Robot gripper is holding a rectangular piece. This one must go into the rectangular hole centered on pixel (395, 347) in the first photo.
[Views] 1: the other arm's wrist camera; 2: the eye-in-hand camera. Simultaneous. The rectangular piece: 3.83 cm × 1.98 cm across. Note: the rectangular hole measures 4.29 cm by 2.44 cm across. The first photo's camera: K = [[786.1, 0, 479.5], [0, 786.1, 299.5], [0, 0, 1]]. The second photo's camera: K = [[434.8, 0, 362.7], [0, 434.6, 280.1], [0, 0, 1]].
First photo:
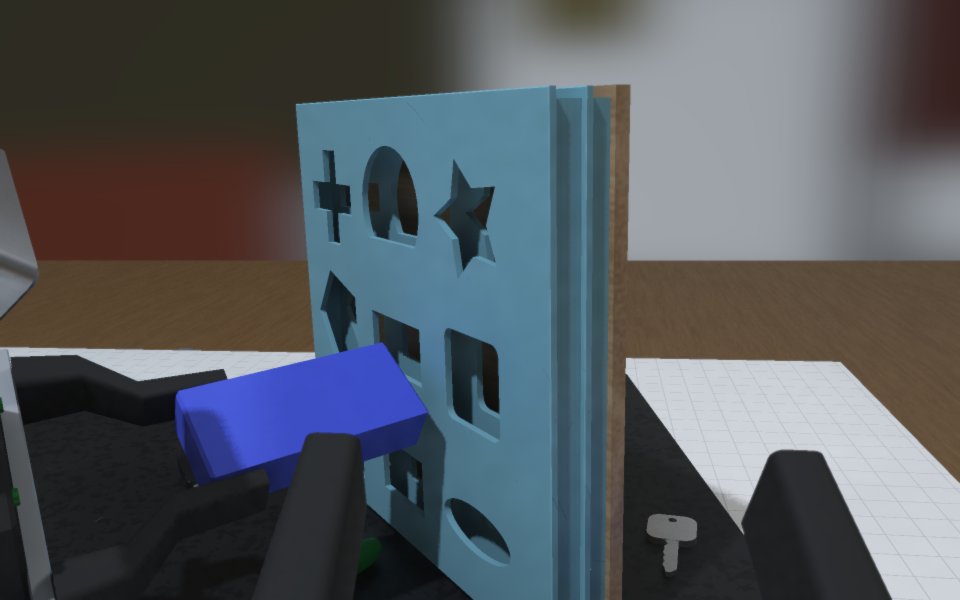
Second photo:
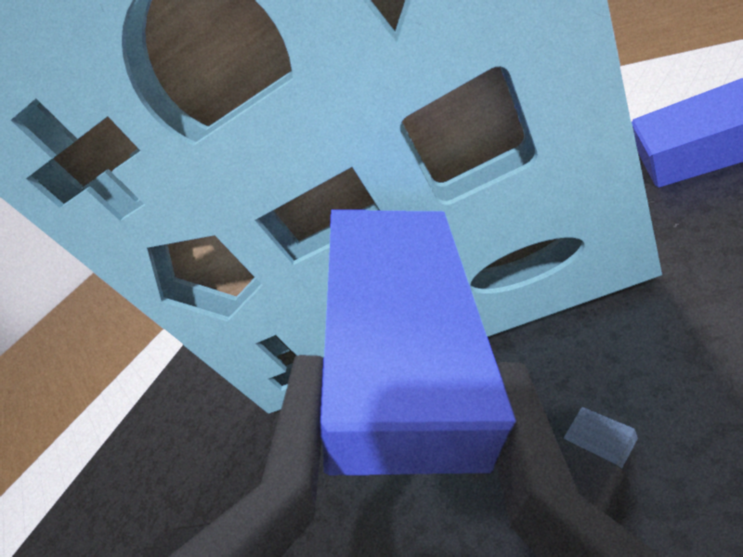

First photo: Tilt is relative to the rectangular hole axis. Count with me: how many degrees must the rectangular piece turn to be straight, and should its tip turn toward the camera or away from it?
2 degrees, toward the camera.
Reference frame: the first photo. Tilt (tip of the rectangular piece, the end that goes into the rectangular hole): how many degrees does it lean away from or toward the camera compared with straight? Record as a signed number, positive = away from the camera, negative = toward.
2°
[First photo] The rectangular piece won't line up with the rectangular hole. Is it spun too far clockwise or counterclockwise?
It's spun 32° too far clockwise.
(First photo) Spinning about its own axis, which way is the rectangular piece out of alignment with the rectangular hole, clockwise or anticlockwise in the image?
It's out clockwise.
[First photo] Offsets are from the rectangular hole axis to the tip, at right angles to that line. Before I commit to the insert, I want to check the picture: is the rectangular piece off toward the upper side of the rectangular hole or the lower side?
It's off toward the lower side in the picture.
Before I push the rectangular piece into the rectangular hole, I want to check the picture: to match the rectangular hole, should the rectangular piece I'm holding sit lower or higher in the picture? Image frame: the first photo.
higher
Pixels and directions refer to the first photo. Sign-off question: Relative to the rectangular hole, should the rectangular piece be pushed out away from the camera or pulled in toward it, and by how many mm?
Out away from the camera, 15.7 mm
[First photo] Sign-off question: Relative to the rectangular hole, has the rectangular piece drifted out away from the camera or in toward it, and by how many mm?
In toward the camera, 15.7 mm
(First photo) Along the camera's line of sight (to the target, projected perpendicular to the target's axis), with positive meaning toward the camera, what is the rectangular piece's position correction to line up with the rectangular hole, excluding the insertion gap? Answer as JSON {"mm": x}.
{"mm": -15.7}
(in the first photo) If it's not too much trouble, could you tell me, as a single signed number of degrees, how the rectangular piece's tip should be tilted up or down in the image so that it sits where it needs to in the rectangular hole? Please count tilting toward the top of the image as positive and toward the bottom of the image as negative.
-2°
